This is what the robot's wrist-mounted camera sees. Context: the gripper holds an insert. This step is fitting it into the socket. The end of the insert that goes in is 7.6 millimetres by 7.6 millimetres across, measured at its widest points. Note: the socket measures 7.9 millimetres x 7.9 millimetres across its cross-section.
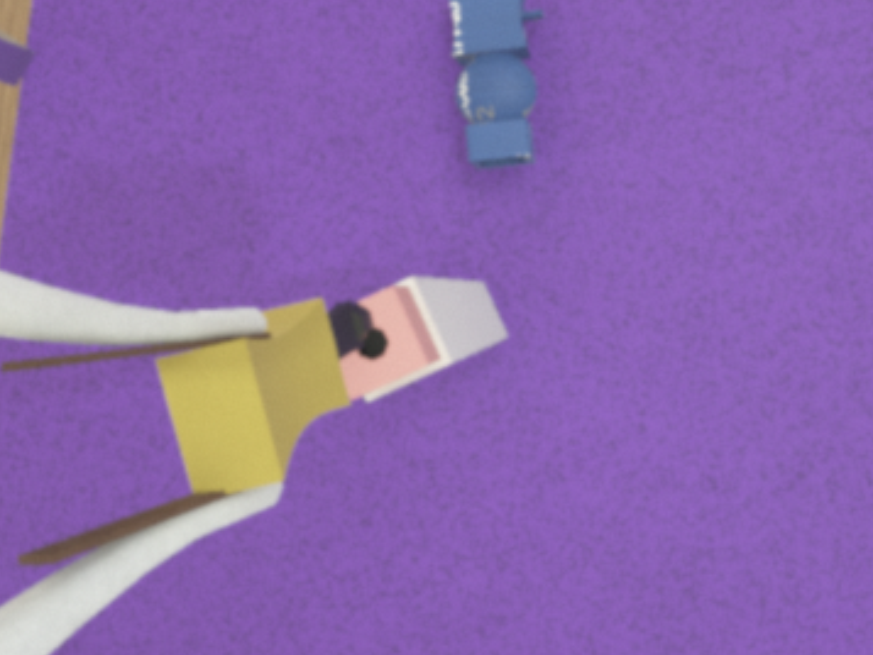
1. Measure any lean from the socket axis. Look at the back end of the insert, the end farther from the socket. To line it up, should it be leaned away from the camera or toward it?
Away

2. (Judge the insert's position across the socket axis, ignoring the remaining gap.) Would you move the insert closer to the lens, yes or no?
No

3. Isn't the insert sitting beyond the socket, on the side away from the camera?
No

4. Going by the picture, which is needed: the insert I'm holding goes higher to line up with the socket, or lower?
lower

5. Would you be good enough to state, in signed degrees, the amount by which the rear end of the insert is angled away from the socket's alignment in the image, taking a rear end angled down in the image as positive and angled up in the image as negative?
+8°
